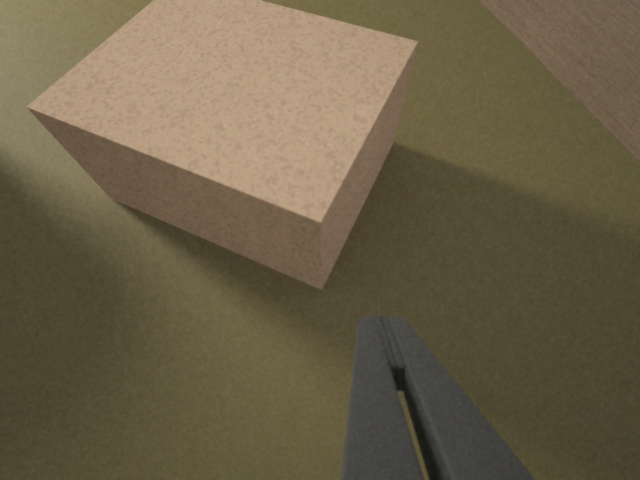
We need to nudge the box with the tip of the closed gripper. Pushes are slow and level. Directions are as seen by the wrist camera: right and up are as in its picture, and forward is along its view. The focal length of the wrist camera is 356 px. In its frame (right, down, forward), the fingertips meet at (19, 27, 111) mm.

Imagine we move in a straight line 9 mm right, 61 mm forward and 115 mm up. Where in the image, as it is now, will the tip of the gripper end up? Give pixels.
(378, 57)

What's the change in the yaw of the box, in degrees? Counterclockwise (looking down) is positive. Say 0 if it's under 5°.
17

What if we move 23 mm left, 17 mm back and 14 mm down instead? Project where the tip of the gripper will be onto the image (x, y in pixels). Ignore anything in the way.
(303, 393)

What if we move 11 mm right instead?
(414, 325)

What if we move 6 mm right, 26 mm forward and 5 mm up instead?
(383, 297)
